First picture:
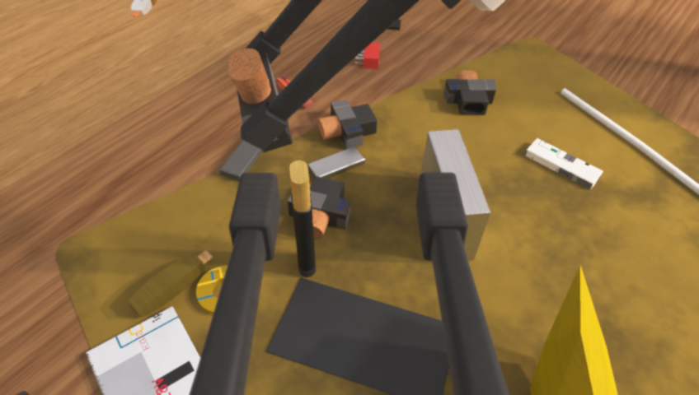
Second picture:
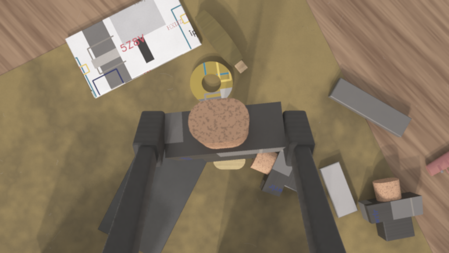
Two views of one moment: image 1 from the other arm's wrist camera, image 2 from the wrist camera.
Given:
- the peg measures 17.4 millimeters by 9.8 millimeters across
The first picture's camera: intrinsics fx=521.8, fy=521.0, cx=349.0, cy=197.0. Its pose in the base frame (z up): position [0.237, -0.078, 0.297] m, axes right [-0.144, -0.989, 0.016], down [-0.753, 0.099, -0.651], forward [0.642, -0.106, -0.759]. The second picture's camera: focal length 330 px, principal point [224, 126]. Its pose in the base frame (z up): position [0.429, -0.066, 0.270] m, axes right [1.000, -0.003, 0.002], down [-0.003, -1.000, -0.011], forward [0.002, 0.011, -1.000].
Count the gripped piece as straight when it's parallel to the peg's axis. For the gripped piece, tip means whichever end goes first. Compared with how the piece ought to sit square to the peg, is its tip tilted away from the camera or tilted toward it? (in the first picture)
Away from the camera

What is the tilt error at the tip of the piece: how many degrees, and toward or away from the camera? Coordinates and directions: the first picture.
6° away from the camera

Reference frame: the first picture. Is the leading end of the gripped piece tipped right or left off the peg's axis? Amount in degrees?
Right, 12 deg

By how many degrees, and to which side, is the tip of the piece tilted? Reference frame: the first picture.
12° to the right

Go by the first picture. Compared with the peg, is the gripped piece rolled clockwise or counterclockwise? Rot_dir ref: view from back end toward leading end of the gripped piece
Counterclockwise

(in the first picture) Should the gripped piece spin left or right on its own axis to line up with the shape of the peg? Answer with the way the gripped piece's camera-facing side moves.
Left

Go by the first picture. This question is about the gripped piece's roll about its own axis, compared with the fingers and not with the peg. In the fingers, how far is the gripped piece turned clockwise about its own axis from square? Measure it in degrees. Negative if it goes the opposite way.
-4
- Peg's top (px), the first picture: [299, 171]
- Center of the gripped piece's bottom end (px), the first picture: [274, 131]
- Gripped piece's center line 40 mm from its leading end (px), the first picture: [247, 71]
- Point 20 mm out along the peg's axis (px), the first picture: [296, 145]
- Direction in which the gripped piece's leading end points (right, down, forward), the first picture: [0.17, 0.54, 0.82]
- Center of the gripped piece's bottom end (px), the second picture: [229, 143]
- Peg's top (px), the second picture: [229, 160]
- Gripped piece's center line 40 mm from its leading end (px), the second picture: [220, 123]
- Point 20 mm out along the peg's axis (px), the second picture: [229, 164]
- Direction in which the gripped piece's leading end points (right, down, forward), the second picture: [0.10, 0.21, 0.97]
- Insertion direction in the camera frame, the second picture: [0.00, 0.01, 1.00]
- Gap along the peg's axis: 31 mm
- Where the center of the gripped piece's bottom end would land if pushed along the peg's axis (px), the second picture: [228, 141]
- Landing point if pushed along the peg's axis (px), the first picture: [279, 174]
